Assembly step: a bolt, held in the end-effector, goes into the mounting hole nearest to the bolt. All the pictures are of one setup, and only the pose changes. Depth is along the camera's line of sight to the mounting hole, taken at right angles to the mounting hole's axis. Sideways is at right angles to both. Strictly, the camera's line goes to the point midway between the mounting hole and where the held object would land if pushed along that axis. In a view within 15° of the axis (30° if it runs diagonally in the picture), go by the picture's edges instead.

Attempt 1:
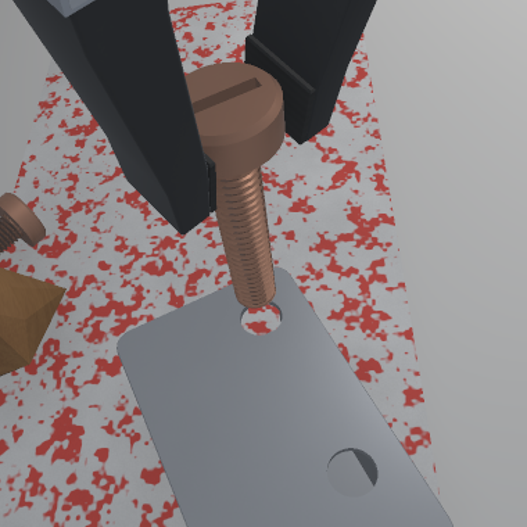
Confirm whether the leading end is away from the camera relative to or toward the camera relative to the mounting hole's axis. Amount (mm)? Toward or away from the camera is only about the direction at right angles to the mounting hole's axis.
away, 4.5 mm
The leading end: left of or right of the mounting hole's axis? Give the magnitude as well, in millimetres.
left, 0.4 mm
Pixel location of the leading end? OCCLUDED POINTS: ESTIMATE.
(255, 292)
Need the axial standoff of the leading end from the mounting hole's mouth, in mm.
10.7 mm

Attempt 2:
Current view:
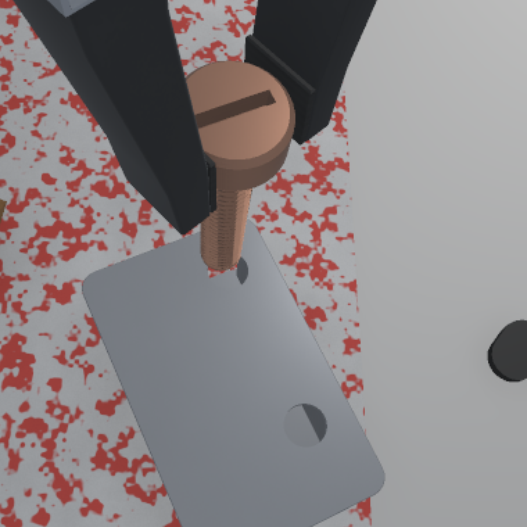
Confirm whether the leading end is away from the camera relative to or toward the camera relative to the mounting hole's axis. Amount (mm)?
away, 2.5 mm
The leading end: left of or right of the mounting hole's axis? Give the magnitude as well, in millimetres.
left, 3.5 mm
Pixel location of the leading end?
(220, 252)
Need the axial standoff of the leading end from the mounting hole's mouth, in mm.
9.6 mm

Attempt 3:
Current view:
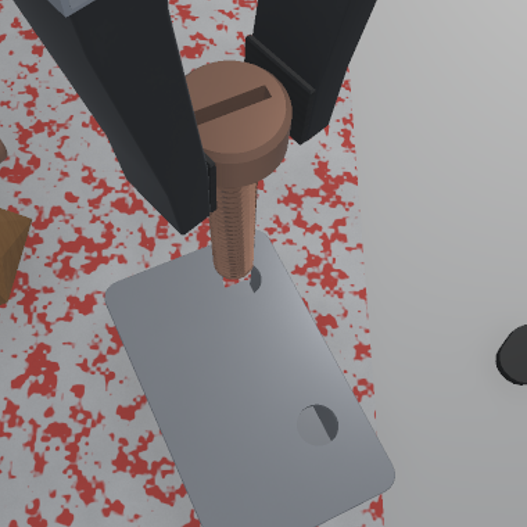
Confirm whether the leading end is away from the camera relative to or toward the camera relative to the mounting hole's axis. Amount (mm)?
toward, 3.3 mm
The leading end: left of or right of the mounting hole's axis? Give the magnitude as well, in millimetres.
left, 4.0 mm
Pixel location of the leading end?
(233, 262)
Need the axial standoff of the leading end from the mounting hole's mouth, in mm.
20.4 mm

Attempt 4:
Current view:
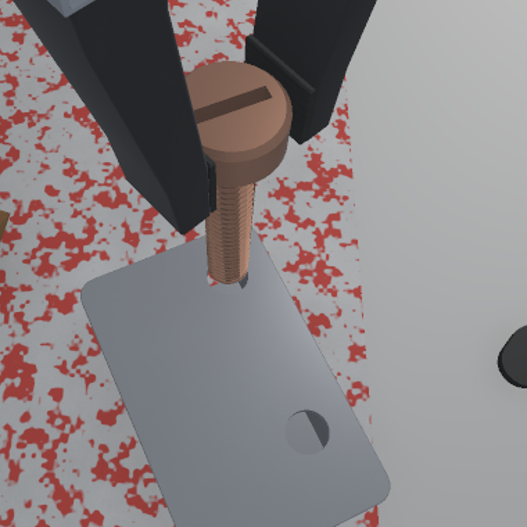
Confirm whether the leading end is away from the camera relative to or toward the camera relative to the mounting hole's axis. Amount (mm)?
0.0 mm
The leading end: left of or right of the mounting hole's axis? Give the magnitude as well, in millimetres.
0.0 mm
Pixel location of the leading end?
(227, 266)
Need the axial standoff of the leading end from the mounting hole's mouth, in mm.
7.6 mm

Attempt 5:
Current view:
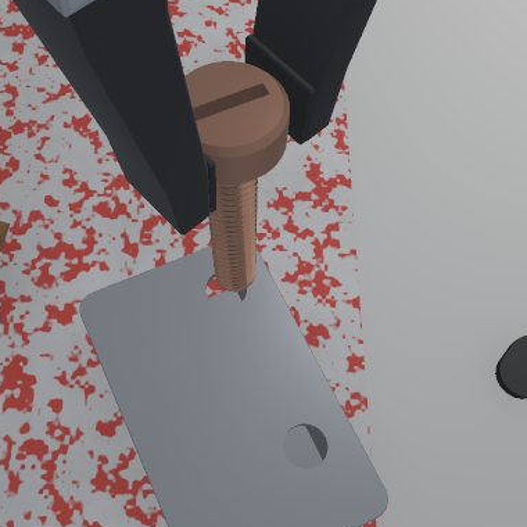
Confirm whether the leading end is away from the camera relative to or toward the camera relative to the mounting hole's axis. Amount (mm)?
away, 1.4 mm
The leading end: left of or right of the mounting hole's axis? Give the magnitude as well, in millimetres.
right, 3.3 mm
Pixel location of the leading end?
(235, 274)
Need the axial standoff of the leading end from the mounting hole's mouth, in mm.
10.1 mm

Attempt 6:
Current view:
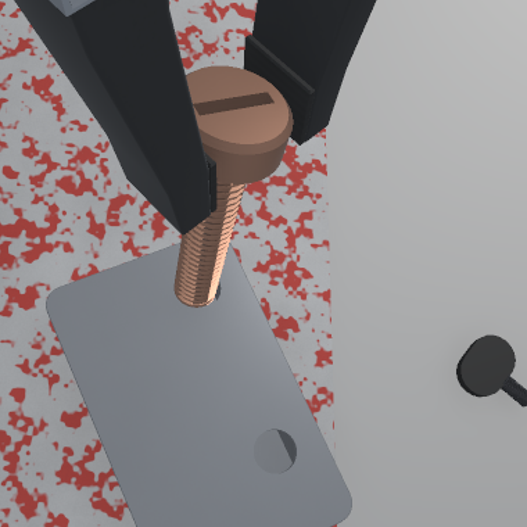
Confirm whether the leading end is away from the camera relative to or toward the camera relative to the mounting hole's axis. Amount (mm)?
toward, 4.2 mm
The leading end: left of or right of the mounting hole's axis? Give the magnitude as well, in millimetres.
left, 1.9 mm
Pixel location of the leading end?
(194, 290)
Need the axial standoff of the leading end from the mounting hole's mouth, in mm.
7.8 mm

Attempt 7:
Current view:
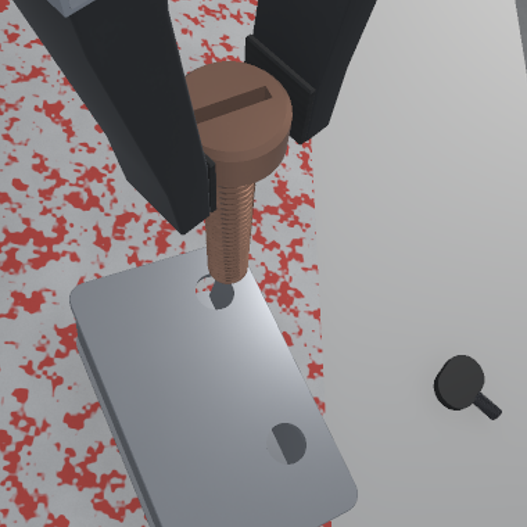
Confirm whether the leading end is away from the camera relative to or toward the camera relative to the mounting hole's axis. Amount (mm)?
away, 1.6 mm
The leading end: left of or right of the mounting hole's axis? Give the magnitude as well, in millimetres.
right, 0.8 mm
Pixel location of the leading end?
(227, 266)
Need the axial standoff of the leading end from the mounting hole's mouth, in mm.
19.8 mm

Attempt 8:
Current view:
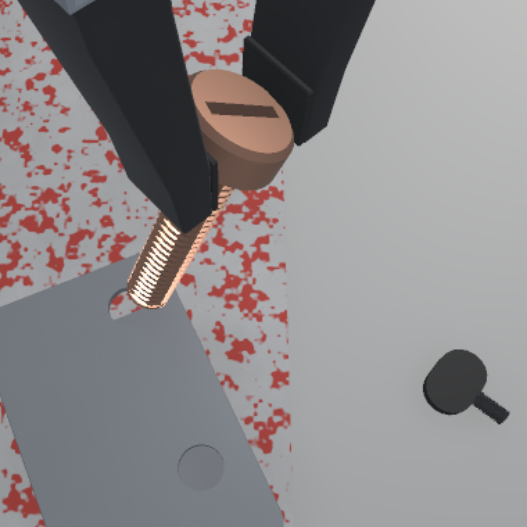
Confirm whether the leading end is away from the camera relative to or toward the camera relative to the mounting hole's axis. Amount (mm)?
toward, 5.4 mm
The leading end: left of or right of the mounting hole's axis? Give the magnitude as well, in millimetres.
right, 8.1 mm
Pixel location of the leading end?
(147, 292)
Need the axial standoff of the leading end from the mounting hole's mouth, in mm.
16.7 mm
